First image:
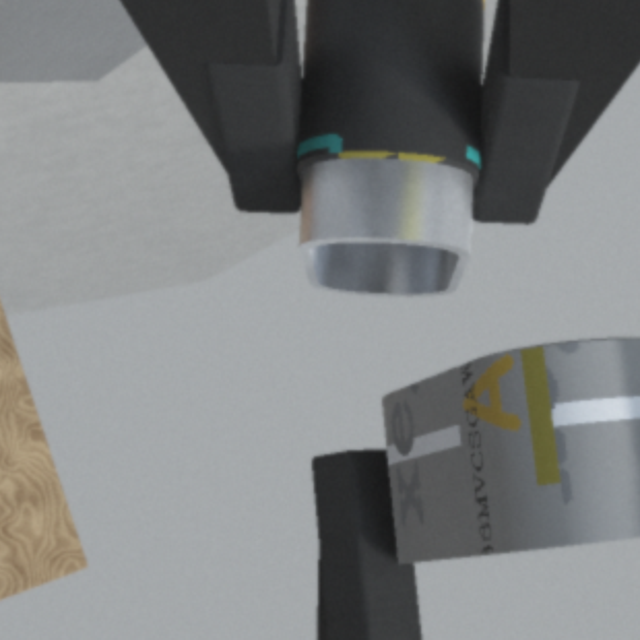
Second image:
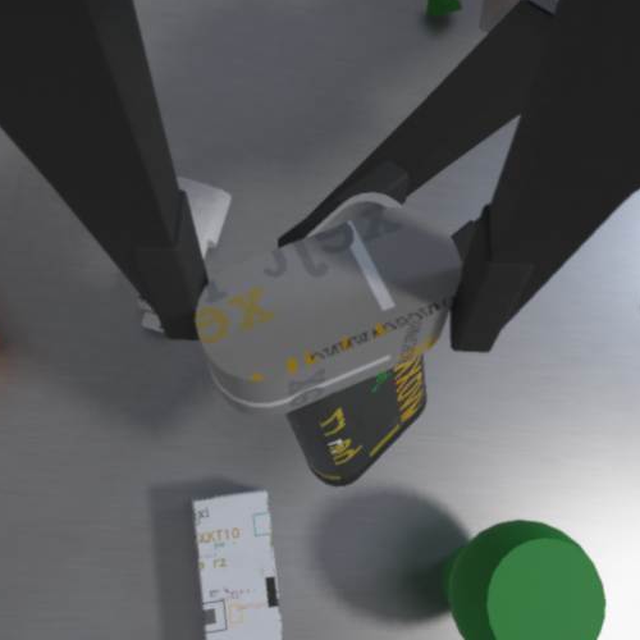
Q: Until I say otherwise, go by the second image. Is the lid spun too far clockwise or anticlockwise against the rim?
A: clockwise
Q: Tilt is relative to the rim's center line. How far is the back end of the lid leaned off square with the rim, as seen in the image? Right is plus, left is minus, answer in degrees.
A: 7°
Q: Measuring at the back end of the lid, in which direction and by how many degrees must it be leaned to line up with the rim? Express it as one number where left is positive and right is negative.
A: +7°
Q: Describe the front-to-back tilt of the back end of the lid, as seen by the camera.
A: Leaning toward the camera
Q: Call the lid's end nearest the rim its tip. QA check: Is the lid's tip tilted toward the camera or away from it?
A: The tip is tilted 6° away from the camera.
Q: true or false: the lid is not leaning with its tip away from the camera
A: false
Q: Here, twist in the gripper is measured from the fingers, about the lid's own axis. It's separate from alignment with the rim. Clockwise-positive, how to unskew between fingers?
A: +26°
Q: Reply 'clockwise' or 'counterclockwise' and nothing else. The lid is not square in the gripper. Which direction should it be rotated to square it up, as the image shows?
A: clockwise
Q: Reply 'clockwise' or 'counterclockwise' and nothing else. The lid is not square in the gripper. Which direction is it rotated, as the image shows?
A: counterclockwise
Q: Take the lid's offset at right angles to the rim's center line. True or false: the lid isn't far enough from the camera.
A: True
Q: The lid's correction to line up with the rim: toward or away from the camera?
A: Away
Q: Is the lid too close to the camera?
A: Yes.
